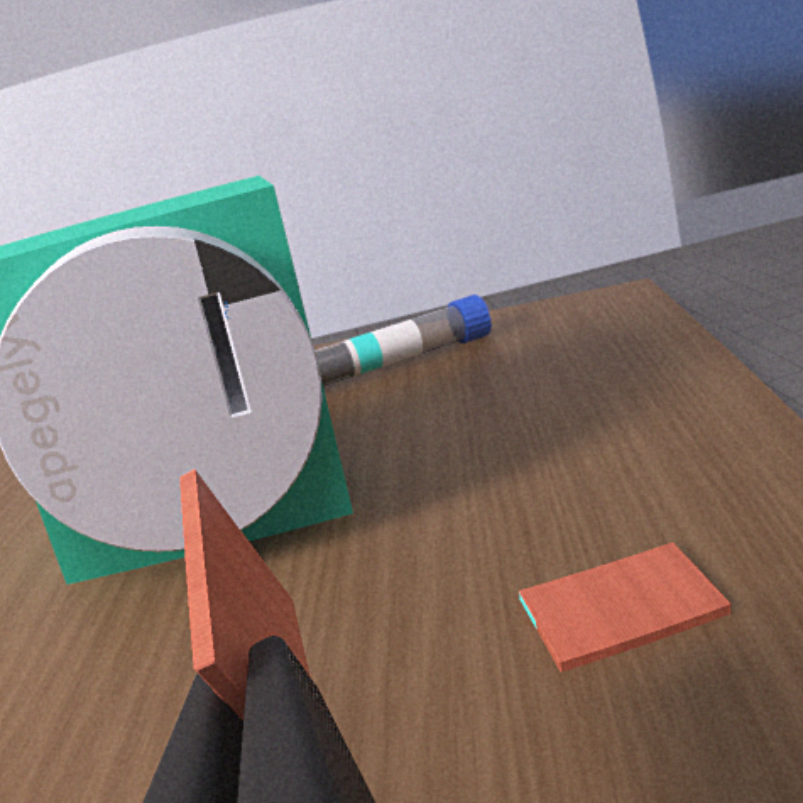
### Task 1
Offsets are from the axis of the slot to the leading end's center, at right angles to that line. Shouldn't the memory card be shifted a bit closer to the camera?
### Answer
Yes
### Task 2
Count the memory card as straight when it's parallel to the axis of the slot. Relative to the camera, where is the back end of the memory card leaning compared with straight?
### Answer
Away from the camera
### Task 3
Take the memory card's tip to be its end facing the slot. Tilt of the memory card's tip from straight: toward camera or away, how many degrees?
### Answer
Toward, 10°
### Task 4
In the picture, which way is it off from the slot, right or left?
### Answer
left
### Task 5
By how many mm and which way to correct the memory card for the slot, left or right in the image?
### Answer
2.0 mm right
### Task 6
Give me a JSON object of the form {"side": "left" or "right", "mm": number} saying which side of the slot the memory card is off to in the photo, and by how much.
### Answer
{"side": "left", "mm": 2.0}
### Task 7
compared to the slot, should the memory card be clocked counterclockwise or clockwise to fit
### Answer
clockwise
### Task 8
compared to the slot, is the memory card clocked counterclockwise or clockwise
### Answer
counterclockwise
